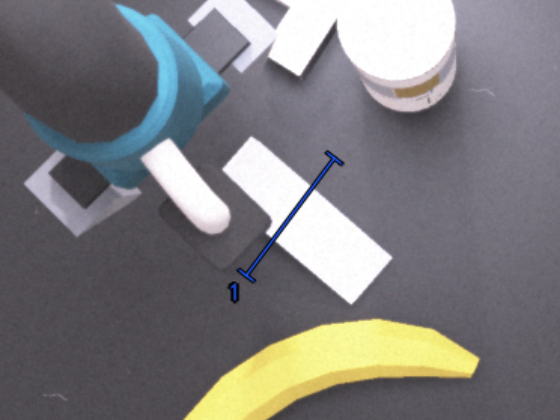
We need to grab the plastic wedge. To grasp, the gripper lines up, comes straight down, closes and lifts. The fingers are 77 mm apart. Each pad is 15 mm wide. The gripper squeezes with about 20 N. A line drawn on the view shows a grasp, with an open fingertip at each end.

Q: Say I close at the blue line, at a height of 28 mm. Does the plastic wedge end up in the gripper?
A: No.
